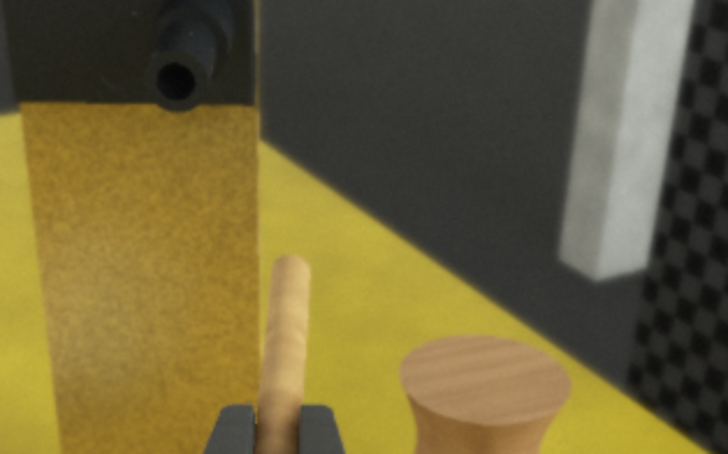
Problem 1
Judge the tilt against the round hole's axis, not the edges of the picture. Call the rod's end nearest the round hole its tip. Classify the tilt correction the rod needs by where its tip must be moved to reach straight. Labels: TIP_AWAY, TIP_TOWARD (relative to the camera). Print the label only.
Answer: TIP_AWAY
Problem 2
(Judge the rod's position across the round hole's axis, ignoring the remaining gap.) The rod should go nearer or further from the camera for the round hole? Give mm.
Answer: Nearer, 14 mm.
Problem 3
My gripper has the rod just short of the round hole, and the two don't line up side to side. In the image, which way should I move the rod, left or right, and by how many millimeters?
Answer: Left, 22 mm
